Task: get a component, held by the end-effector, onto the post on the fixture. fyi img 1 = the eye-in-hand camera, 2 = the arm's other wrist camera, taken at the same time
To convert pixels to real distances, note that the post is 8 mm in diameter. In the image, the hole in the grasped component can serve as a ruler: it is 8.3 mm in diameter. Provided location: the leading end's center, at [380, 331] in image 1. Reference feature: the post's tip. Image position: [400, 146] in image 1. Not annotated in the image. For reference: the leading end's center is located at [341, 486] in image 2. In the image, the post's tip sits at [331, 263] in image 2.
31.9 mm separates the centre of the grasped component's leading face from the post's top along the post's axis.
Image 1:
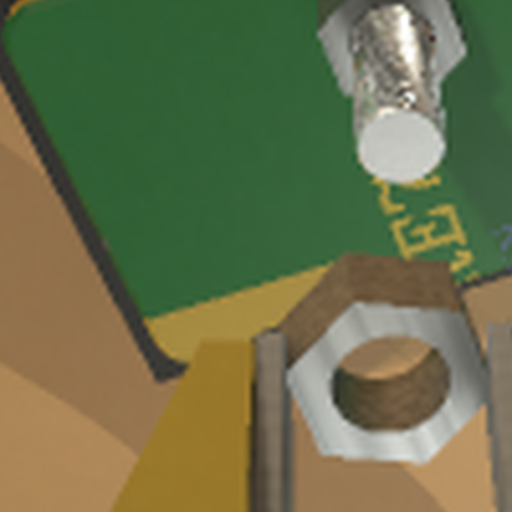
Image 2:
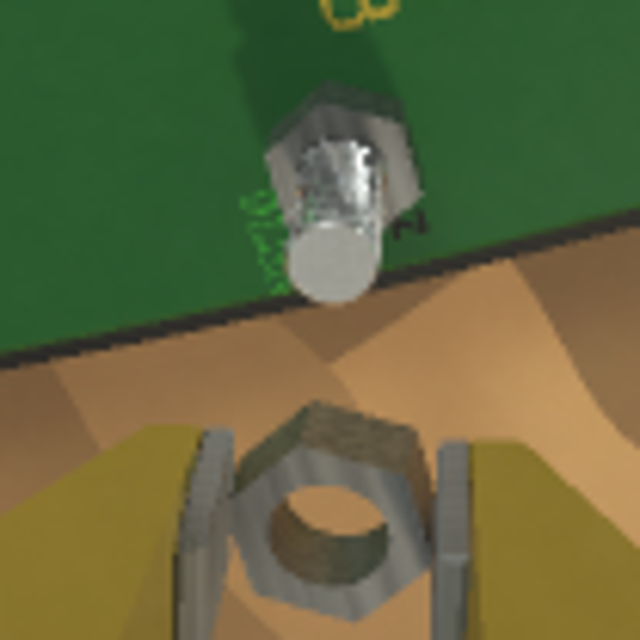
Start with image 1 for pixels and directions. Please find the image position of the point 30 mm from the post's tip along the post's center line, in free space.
[415, 350]

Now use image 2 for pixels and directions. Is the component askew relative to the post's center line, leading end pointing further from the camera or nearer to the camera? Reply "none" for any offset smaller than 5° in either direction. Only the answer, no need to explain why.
none

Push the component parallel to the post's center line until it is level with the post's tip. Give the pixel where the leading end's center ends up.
[360, 300]

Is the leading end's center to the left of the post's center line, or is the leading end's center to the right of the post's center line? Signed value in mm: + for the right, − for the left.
3

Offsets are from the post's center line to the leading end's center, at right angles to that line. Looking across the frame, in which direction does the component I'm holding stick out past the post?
To the right.

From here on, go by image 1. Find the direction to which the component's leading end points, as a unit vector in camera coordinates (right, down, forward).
[-0.10, -0.42, 0.90]

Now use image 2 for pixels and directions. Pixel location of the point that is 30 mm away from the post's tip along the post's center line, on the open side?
[309, 431]

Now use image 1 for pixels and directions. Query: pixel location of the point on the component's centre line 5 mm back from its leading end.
[388, 370]

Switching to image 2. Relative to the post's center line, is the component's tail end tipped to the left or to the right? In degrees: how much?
Left, 4.7°

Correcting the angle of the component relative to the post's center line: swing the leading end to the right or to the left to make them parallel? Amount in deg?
Left, 4.7°

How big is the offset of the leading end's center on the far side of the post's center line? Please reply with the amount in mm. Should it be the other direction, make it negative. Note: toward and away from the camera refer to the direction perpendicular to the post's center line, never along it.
3

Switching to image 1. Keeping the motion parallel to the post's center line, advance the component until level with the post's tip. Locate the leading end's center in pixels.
[370, 115]

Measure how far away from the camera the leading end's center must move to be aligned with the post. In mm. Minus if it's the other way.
3

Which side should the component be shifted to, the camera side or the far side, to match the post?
The far side, 3 mm.
